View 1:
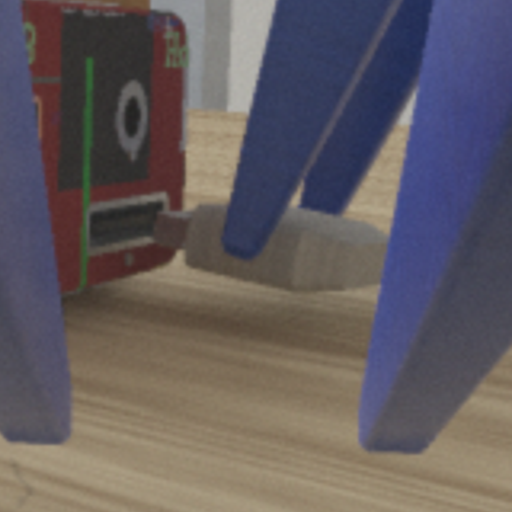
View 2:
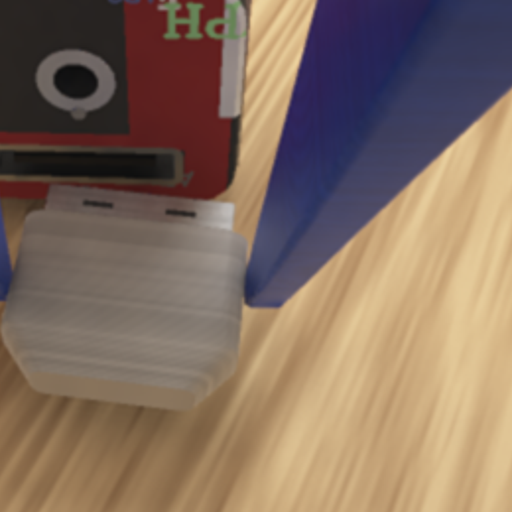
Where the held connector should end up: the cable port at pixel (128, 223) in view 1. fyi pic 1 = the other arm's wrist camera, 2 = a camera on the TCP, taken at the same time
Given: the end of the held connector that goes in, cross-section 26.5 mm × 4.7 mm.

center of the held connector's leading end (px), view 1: (192, 224)
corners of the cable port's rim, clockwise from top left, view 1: (89, 211), (164, 199), (163, 233), (88, 248)
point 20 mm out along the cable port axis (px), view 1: (253, 233)
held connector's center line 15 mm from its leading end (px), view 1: (280, 244)
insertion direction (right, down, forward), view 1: [-0.92, -0.11, 0.37]
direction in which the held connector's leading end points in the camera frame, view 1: [-0.88, -0.24, 0.40]
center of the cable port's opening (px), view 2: (83, 164)
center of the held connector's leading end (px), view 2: (141, 202)
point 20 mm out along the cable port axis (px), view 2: (68, 269)
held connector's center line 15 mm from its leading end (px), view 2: (127, 291)
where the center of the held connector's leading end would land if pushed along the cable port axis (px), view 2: (144, 168)
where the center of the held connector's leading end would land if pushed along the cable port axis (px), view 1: (152, 221)
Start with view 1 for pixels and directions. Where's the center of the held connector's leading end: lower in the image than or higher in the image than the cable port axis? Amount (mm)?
0.5 mm higher
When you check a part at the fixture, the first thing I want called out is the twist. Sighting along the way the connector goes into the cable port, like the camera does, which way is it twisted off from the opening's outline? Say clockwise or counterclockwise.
clockwise
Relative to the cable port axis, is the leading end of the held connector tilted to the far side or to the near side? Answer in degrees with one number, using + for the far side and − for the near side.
+3
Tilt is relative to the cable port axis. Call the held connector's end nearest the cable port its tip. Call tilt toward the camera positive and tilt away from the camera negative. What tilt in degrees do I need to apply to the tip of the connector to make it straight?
+3°
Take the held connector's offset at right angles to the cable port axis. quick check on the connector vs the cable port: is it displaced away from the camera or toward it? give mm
away from the camera, 9.0 mm
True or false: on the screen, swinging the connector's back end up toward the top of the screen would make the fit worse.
False
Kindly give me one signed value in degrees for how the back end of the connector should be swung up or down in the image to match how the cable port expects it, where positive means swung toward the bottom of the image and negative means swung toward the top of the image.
-7°
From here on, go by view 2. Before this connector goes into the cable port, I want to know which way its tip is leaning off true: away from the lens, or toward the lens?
Toward the lens
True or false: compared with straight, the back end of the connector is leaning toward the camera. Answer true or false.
false
